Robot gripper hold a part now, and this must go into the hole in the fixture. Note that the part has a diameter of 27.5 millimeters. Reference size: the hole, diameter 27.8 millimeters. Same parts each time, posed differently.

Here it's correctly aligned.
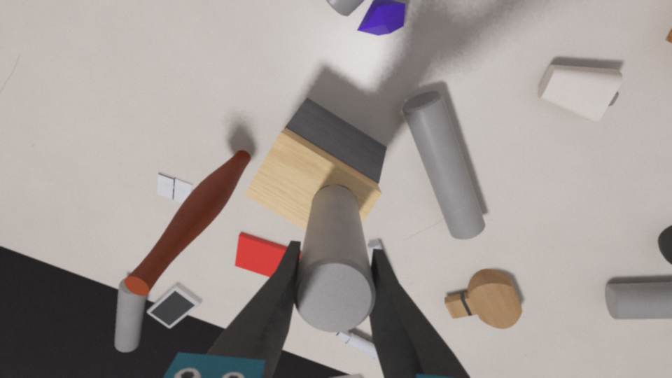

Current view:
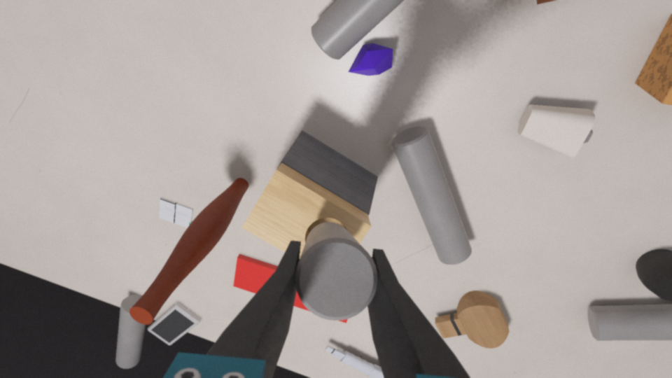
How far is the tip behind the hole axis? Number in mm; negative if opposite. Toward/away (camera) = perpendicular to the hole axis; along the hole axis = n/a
-1.1
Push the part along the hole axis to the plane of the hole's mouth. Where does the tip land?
(329, 237)
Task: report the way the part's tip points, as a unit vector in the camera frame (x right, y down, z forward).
[-0.04, 0.03, 1.00]
